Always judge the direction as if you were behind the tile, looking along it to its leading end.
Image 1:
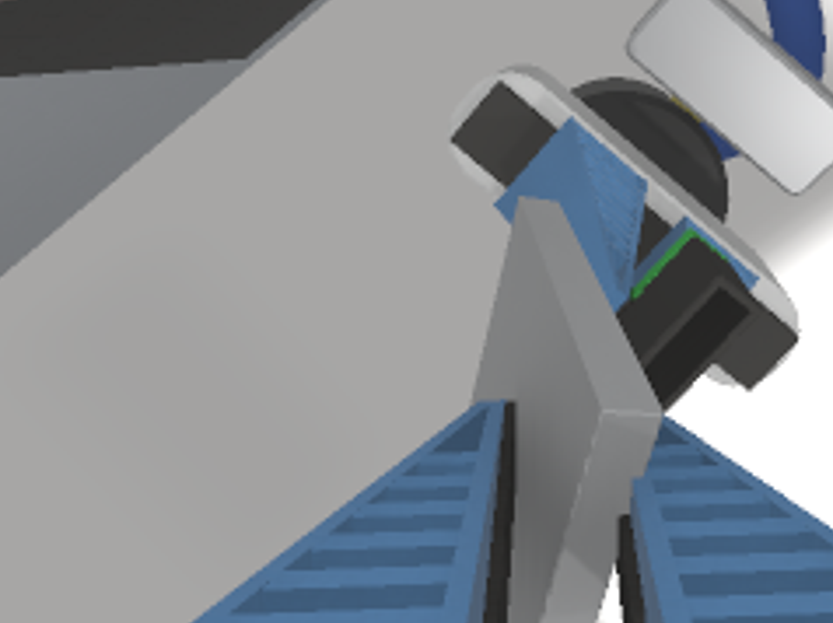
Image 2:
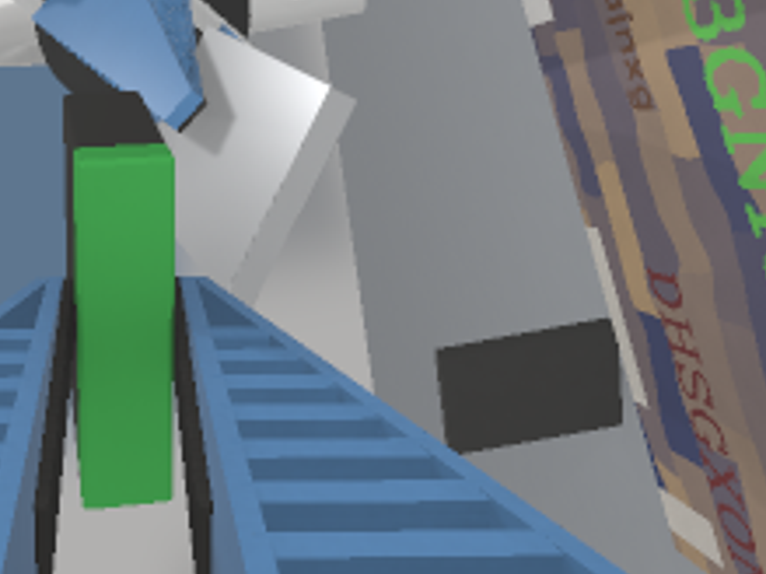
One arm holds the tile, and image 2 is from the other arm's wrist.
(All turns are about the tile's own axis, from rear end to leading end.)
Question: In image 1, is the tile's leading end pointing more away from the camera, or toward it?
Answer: away
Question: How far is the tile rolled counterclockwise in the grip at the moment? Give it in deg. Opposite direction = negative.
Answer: -14.7
